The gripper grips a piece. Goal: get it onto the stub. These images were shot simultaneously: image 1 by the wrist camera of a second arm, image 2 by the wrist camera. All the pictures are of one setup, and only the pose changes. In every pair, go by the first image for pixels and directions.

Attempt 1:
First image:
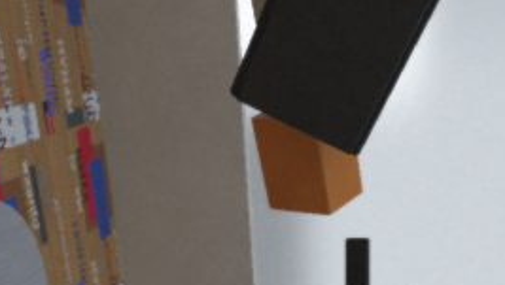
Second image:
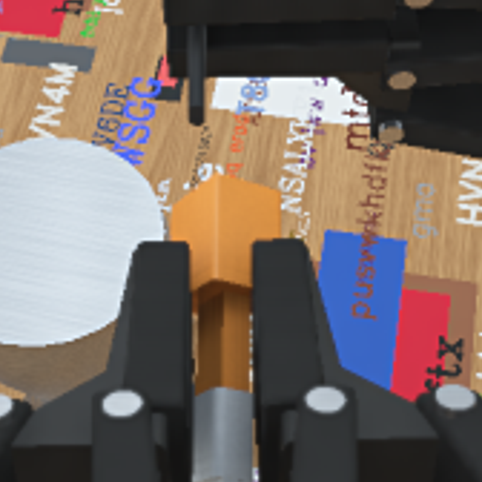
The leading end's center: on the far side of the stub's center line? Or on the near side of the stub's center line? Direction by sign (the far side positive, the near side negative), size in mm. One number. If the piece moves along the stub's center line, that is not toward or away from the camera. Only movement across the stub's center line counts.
-4.0
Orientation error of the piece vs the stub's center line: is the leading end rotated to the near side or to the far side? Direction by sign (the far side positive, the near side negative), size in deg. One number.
-2
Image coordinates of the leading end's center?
(316, 200)
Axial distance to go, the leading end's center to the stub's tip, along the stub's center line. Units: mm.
10.4 mm

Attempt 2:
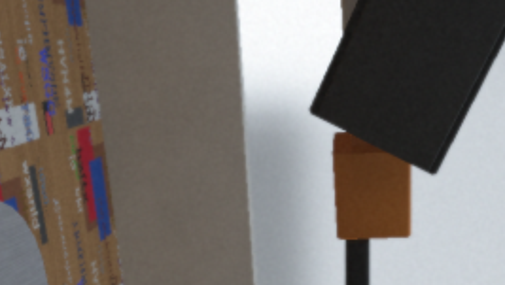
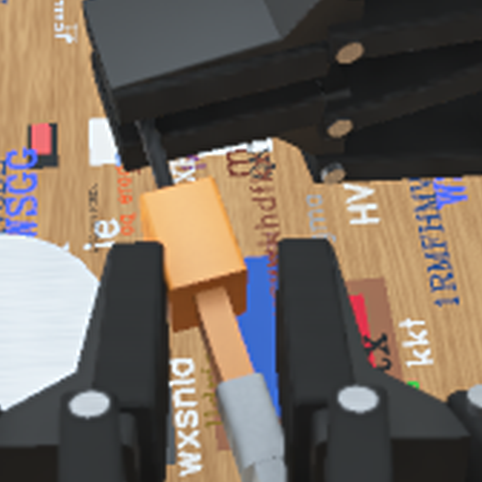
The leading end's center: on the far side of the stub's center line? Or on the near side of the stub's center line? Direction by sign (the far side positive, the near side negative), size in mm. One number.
-0.2
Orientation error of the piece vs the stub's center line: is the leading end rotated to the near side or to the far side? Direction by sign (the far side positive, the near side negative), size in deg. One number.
1
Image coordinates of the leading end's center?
(373, 225)
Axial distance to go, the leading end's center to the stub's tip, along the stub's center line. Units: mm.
3.3 mm

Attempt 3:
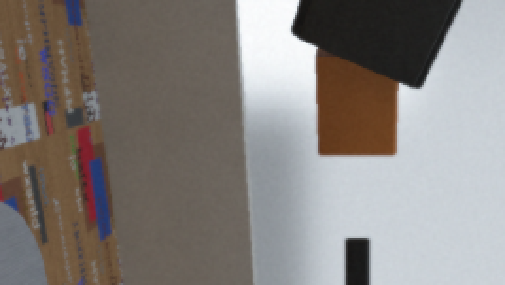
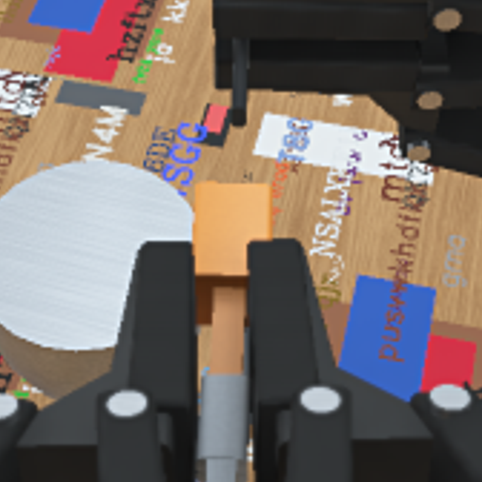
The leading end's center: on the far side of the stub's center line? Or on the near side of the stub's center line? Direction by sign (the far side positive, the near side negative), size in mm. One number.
-0.1
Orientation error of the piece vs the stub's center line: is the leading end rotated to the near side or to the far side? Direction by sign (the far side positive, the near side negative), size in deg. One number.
0
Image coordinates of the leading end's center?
(357, 145)
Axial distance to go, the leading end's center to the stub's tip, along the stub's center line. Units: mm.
19.9 mm
